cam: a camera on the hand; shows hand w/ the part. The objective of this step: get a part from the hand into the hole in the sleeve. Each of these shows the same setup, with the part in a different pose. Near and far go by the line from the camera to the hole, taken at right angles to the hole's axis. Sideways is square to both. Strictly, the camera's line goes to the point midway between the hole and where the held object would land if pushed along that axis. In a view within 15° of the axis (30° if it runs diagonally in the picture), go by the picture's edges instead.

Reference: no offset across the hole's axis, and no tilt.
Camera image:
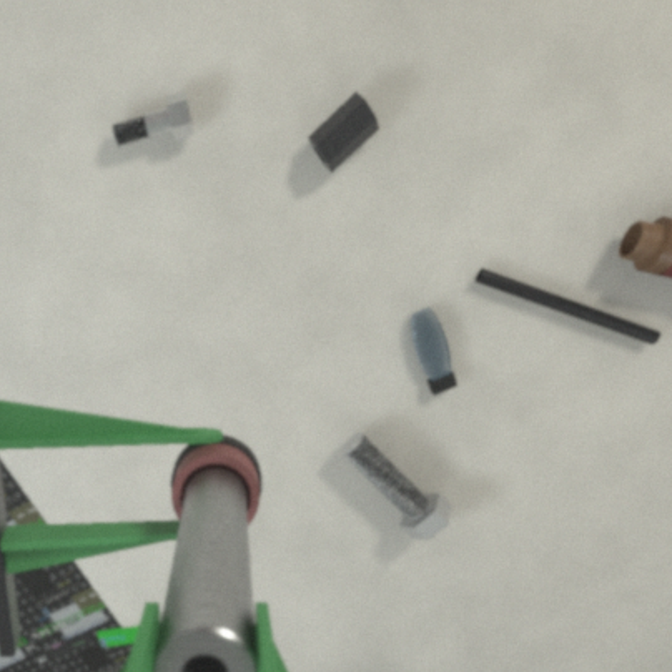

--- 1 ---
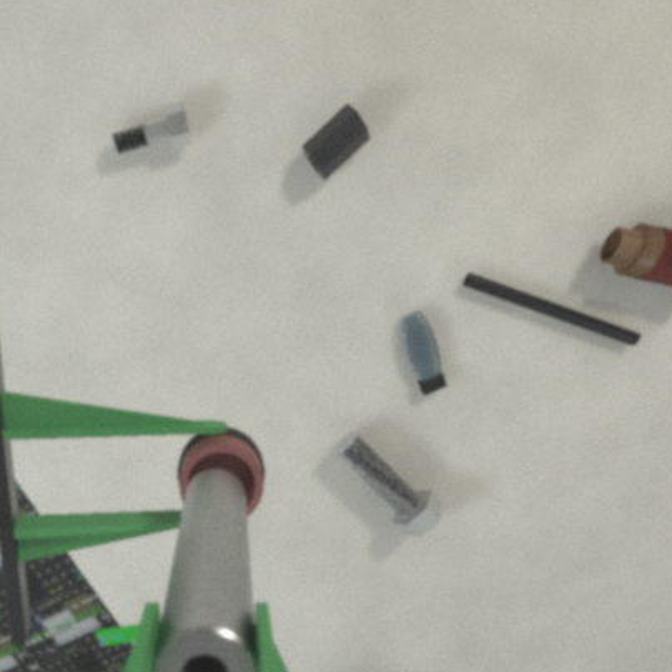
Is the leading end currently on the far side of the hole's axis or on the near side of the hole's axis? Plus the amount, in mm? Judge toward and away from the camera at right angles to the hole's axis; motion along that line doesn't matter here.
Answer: 1.0 mm to the far side
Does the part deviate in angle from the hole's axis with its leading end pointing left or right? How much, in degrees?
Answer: 1 deg right
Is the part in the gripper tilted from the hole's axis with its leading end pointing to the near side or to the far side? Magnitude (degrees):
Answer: 1 deg to the near side
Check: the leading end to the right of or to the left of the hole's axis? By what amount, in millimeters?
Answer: 2.1 mm left
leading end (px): (215, 498)
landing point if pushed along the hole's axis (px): (215, 488)
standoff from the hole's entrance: 11.4 mm

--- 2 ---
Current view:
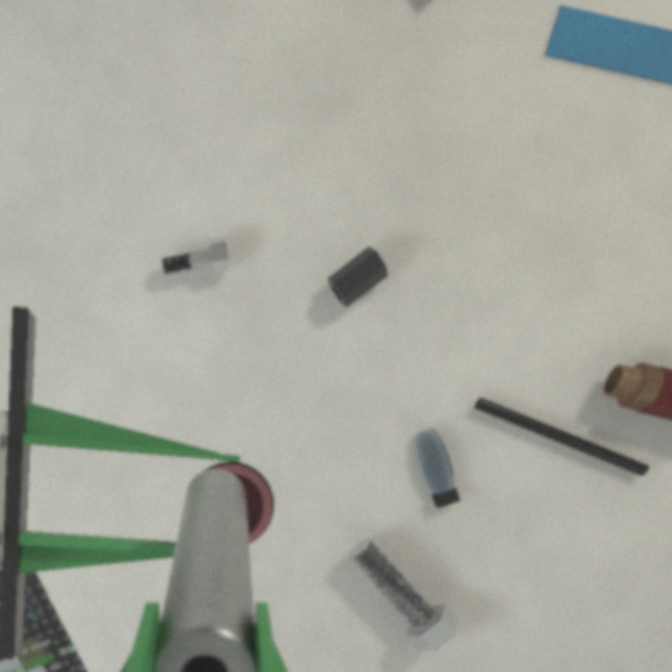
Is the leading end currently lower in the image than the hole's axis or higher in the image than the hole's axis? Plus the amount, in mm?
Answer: 3.9 mm higher
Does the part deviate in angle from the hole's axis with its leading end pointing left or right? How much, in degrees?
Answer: 2 deg left
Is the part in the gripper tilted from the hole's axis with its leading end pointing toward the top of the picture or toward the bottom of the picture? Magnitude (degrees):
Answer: 16 deg up
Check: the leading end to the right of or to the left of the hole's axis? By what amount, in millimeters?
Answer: 4.7 mm left
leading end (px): (215, 498)
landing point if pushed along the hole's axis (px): (217, 496)
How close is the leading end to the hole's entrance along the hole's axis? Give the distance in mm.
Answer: Unclear when looking along the axis: about 0 to 20 mm. A look from the side would settle it.

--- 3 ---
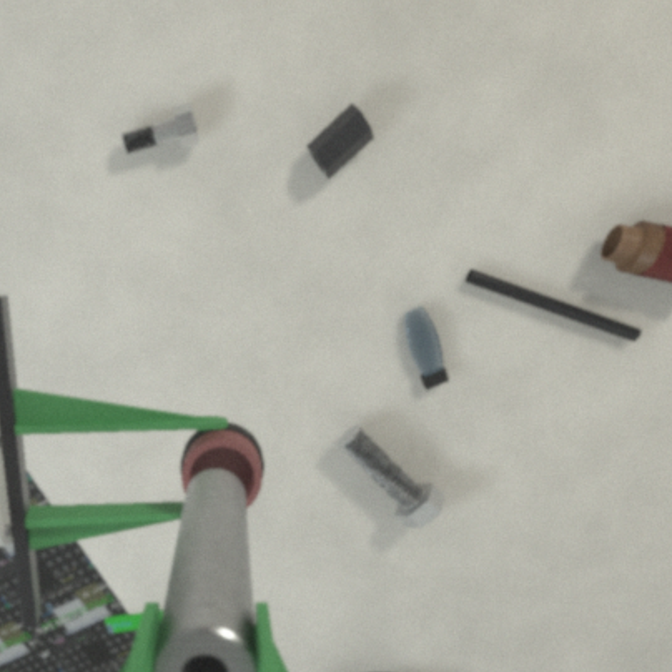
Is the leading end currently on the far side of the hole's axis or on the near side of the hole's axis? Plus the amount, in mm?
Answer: 0.4 mm to the near side
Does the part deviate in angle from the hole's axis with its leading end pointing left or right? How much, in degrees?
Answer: 0 deg
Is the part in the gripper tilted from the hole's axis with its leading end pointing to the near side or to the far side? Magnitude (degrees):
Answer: 0 deg
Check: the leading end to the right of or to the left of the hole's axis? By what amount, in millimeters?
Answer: 2.0 mm left
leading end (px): (215, 498)
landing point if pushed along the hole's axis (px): (216, 477)
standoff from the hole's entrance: 24.6 mm

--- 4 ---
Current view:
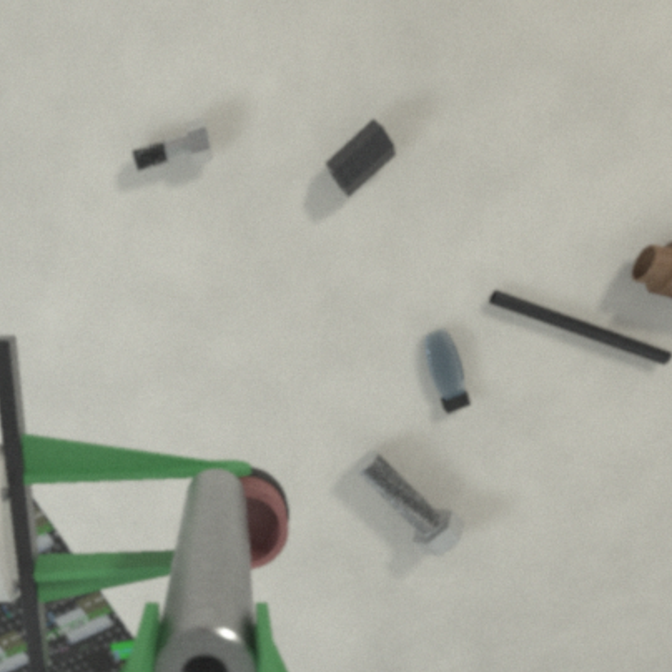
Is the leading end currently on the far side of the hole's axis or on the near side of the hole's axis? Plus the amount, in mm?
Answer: 12.6 mm to the near side
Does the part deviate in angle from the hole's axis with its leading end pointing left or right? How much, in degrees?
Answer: 0 deg
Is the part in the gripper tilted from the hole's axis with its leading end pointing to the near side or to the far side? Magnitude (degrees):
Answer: 0 deg
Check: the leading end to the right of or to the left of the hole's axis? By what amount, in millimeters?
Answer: 10.5 mm left
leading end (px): (215, 498)
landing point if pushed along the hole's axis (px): (215, 497)
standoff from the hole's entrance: 0.8 mm

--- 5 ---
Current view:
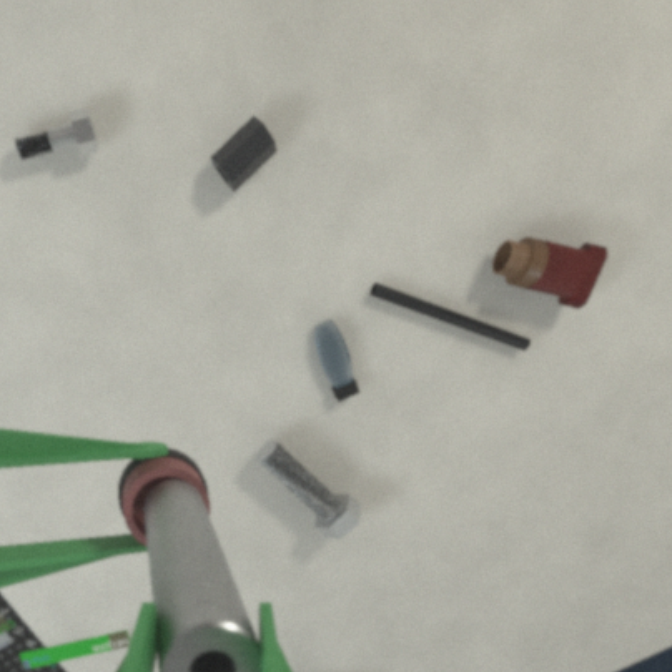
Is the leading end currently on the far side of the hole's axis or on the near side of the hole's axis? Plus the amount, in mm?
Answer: 0.8 mm to the near side
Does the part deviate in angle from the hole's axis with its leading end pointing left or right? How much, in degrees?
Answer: 1 deg right
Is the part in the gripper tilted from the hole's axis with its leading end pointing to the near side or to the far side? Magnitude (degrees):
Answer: 2 deg to the far side
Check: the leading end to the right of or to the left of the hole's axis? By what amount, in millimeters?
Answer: 2.5 mm right
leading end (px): (174, 508)
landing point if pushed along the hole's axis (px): (173, 506)
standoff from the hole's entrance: 2.8 mm

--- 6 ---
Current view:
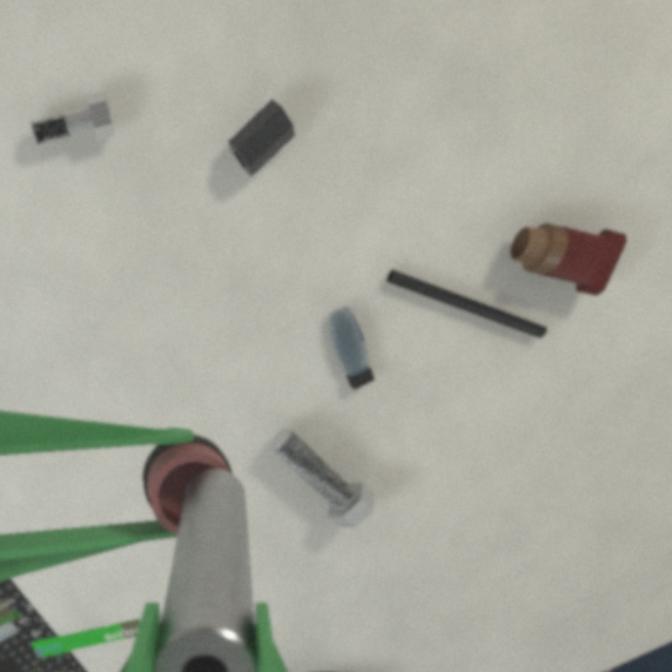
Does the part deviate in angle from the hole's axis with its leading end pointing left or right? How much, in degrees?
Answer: 9 deg right
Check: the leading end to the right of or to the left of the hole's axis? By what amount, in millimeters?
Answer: 6.8 mm right
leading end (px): (215, 498)
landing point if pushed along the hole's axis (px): (213, 494)
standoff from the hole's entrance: 4.2 mm

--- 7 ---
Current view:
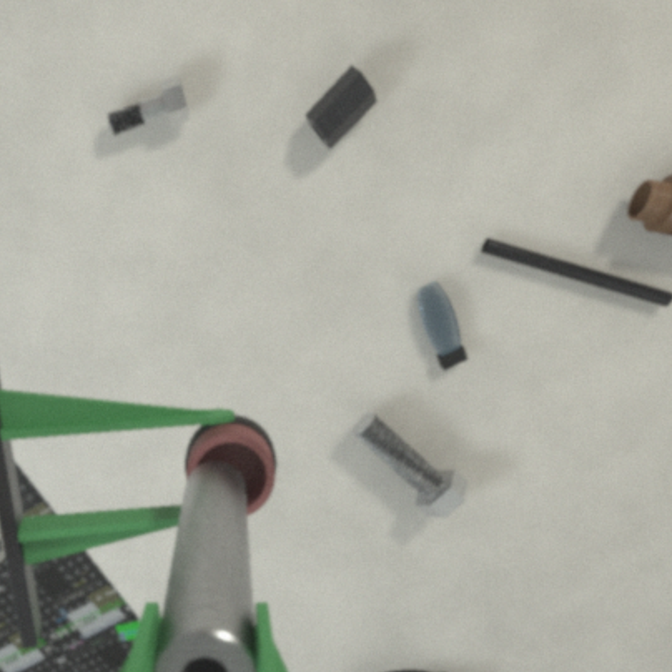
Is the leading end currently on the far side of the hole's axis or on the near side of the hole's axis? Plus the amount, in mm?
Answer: 4.2 mm to the far side
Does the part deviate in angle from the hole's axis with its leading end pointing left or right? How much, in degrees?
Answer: 0 deg
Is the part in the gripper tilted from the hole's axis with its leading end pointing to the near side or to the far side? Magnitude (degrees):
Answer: 1 deg to the near side
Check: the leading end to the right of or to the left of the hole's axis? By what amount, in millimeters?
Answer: 5.2 mm left
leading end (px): (215, 490)
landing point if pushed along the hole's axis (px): (215, 488)
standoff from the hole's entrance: 1.9 mm
